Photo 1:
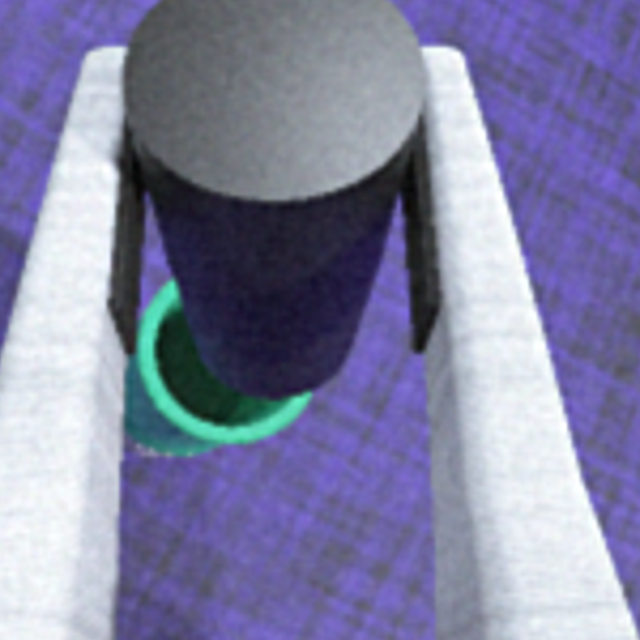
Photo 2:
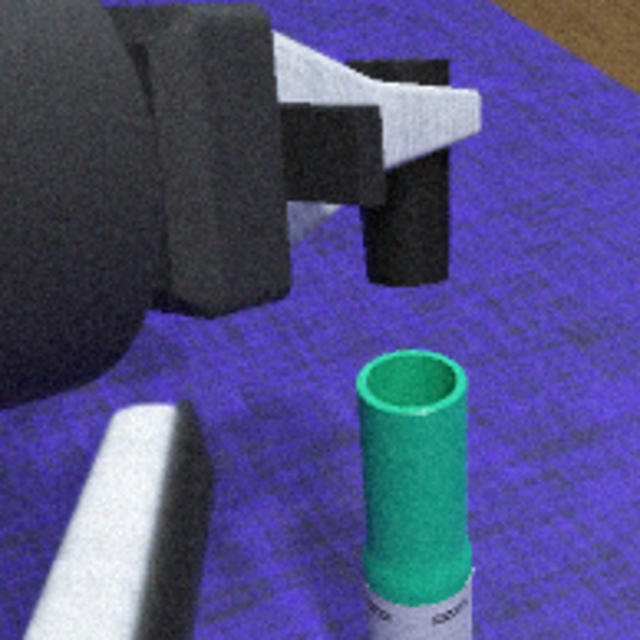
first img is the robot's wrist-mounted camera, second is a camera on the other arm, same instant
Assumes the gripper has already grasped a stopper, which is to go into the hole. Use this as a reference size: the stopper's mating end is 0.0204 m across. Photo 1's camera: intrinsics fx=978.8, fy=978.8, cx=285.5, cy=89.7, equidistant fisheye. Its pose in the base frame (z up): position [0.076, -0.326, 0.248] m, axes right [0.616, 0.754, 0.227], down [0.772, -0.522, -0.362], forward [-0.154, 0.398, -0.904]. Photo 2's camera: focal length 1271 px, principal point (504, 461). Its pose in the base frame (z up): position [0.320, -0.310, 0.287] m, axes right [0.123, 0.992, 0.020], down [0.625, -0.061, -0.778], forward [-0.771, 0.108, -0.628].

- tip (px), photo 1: (274, 324)
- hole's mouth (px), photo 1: (231, 350)
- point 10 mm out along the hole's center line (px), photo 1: (245, 342)
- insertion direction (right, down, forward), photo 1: [-0.23, 0.36, 0.90]
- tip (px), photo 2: (408, 278)
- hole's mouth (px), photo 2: (411, 380)
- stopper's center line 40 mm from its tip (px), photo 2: (399, 87)
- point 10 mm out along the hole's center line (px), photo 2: (410, 344)
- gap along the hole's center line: 27 mm
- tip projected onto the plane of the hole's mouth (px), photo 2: (411, 380)
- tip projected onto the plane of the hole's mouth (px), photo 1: (231, 350)
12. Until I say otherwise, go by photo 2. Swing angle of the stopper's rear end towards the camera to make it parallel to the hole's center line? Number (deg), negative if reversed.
19
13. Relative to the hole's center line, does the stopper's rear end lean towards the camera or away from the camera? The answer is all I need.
away
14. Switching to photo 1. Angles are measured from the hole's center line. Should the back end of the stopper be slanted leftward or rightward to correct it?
It should be slanted rightward.
